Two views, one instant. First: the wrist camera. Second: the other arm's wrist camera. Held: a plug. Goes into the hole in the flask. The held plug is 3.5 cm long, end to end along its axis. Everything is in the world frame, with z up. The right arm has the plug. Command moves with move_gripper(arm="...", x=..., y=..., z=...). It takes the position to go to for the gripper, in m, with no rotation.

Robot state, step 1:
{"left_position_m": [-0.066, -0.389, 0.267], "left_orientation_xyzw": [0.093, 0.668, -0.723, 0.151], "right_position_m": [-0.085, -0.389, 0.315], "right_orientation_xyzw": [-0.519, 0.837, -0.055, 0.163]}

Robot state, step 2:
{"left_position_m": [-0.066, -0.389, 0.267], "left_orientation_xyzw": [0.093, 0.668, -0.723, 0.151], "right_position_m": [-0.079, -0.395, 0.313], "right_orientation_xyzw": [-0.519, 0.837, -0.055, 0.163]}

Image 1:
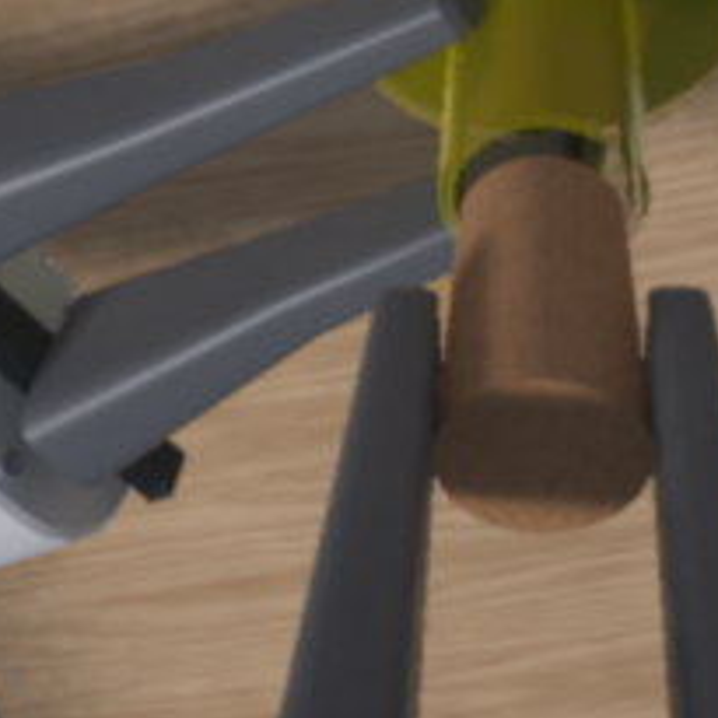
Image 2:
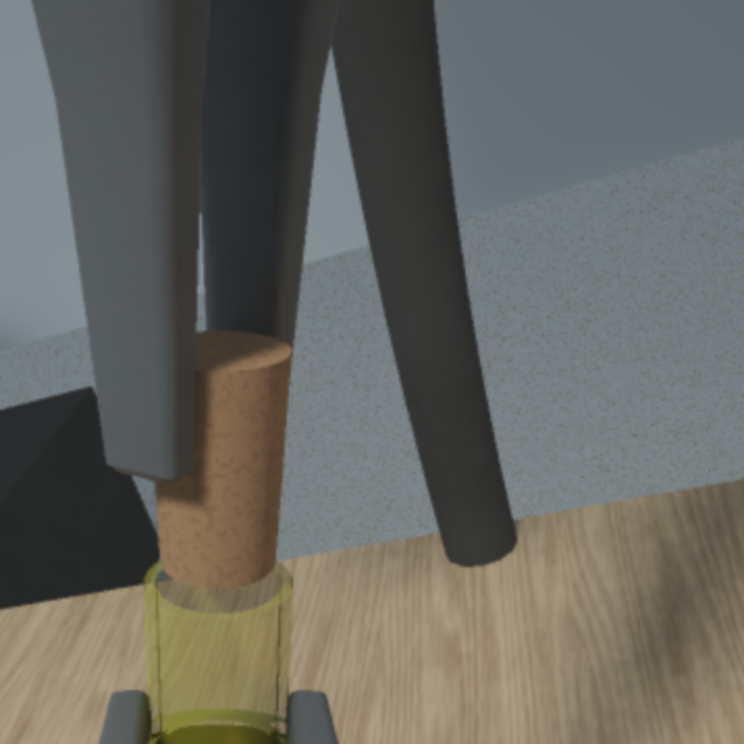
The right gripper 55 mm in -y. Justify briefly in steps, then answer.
Now at [-0.079, -0.395, 0.313]
Move by [0.000, -0.055, 0.000]
x: -0.079 + 0.000 = -0.079
y: -0.395 - 0.055 = -0.450
z: 0.313 + 0.000 = 0.313
Answer: move_gripper(arm="right", x=-0.079, y=-0.450, z=0.313)

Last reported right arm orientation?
[-0.519, 0.837, -0.055, 0.163]

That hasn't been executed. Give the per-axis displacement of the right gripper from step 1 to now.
[0.006, -0.006, -0.002]
